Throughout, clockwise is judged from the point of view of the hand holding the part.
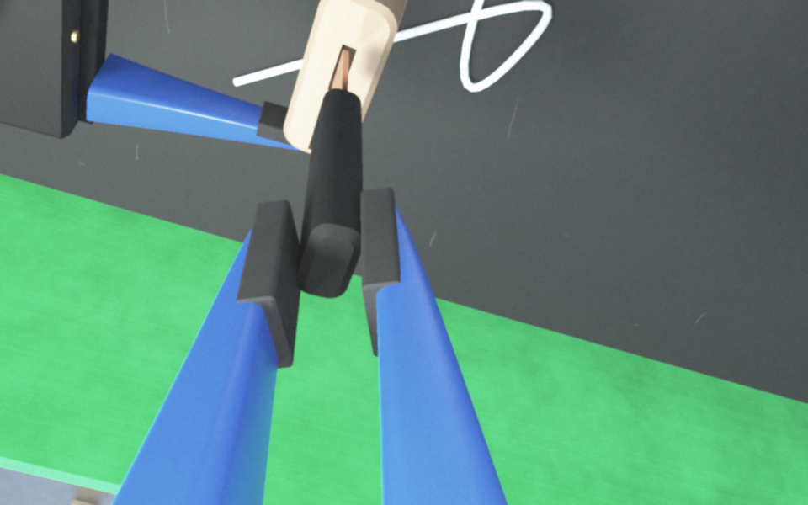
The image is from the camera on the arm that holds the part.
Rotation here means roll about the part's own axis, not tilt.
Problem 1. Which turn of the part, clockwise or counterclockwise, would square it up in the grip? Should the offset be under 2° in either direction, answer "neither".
counterclockwise
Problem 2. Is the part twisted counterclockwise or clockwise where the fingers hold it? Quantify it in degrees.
clockwise, 25°
